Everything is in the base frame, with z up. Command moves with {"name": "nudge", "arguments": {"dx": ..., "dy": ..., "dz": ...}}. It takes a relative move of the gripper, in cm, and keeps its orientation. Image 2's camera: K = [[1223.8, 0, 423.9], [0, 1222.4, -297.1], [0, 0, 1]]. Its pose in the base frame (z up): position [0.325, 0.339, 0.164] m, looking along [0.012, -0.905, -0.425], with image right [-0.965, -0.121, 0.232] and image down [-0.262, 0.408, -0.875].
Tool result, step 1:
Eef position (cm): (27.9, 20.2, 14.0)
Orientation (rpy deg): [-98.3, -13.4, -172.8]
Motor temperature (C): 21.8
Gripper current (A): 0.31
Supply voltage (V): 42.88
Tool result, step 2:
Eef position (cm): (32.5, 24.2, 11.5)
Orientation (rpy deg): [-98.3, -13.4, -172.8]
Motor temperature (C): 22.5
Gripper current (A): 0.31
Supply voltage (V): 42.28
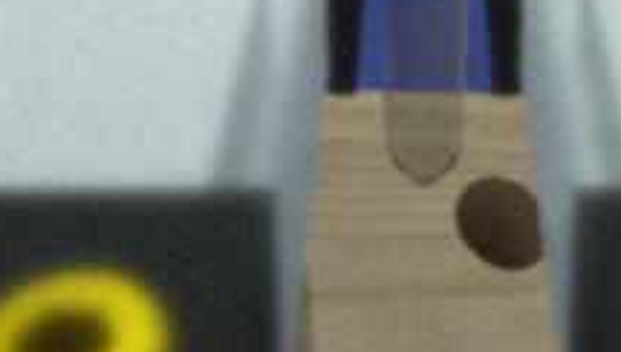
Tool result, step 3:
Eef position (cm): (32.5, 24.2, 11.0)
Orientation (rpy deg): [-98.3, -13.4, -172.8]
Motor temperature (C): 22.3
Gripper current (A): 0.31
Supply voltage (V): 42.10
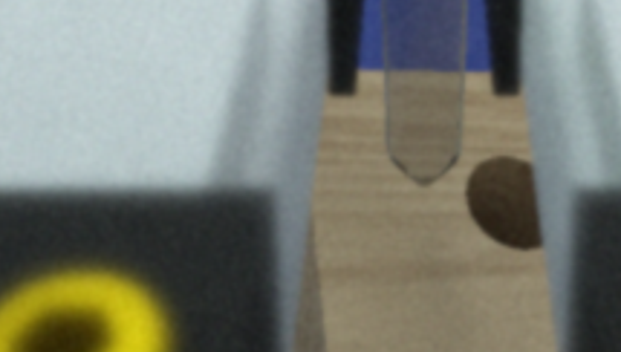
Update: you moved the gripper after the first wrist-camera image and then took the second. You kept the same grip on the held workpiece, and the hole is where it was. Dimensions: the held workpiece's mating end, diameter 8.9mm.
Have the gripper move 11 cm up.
{"name": "nudge", "arguments": {"dx": 0.0, "dy": 0.0, "dz": 11.0}}

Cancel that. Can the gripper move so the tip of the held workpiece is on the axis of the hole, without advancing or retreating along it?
{"name": "nudge", "arguments": {"dx": -1.2, "dy": -0.4, "dz": 0.0}}

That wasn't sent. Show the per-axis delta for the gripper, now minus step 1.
(4.6, 4.0, -3.0)
